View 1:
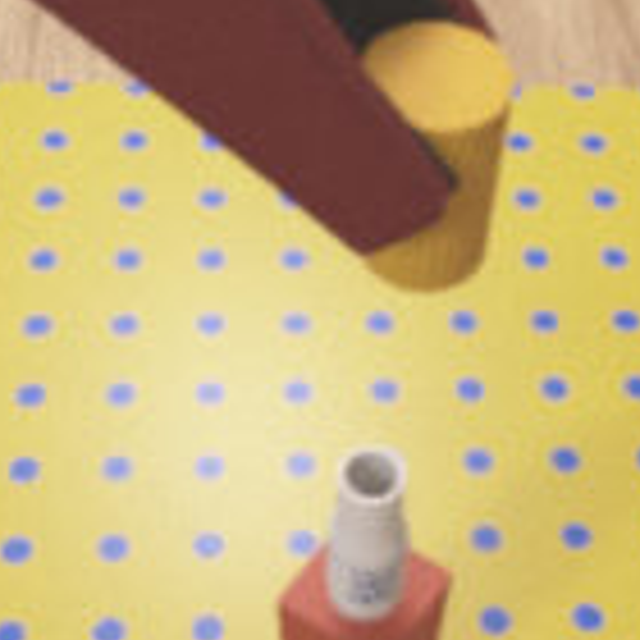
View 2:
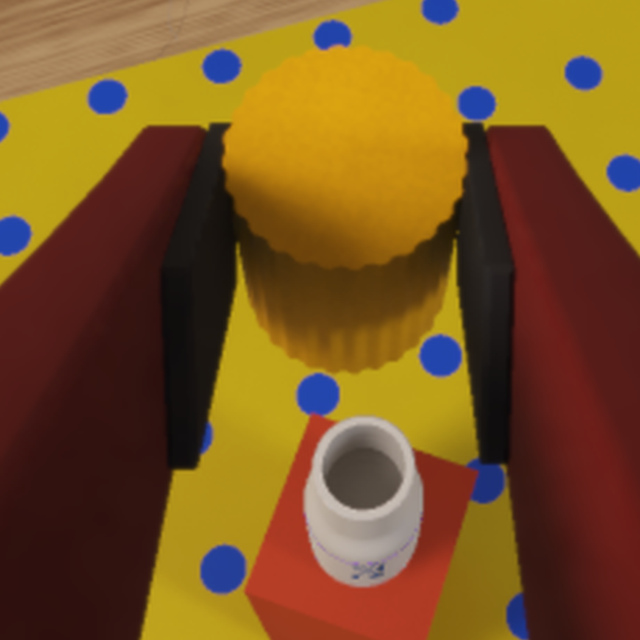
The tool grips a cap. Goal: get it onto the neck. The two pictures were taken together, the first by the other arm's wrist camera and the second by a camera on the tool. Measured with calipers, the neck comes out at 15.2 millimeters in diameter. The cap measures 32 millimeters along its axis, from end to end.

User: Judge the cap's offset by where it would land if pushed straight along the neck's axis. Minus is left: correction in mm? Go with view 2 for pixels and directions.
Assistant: 2 mm
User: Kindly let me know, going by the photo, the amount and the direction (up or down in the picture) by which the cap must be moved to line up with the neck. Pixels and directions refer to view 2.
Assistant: Down, 6 mm
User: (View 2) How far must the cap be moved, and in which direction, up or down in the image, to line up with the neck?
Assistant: 6 mm down
